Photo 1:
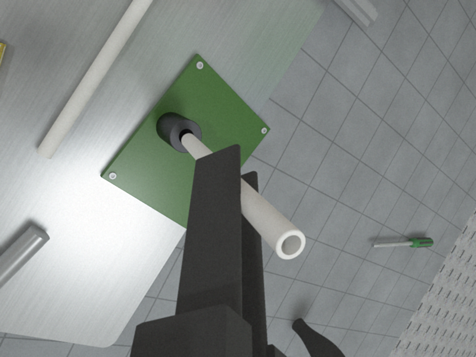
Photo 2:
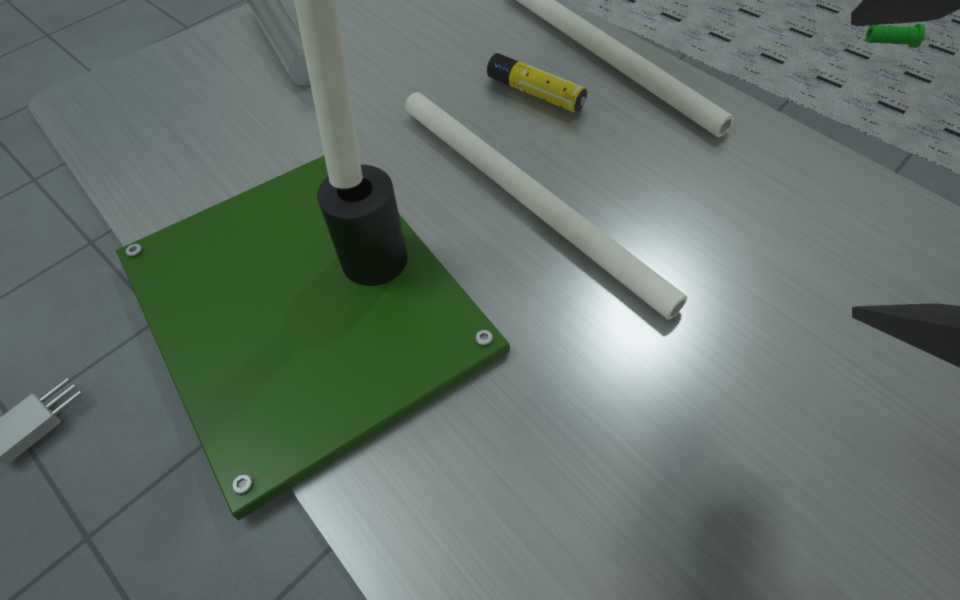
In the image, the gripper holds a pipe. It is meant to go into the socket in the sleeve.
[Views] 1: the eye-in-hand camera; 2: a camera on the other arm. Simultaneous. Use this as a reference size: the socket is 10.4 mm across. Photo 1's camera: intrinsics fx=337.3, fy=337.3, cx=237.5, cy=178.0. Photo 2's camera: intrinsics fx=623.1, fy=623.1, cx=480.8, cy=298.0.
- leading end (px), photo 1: [188, 140]
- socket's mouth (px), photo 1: [186, 136]
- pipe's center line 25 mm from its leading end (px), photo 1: [197, 149]
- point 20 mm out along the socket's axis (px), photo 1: [197, 143]
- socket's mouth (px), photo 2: [354, 189]
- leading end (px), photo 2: [345, 178]
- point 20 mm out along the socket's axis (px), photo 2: [339, 134]
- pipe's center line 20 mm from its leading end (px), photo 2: [335, 115]
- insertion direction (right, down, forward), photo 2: [0.04, 0.58, 0.81]
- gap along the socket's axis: 4.0 mm
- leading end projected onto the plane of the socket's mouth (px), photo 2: [348, 188]
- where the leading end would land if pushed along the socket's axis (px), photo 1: [186, 139]
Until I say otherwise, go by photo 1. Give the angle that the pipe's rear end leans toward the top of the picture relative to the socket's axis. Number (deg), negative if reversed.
1.5
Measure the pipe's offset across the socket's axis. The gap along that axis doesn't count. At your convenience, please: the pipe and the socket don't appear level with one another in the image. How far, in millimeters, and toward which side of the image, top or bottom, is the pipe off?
Toward the bottom, 1.8 mm
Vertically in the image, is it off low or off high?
Low
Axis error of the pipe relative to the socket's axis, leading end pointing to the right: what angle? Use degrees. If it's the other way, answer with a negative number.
8.5
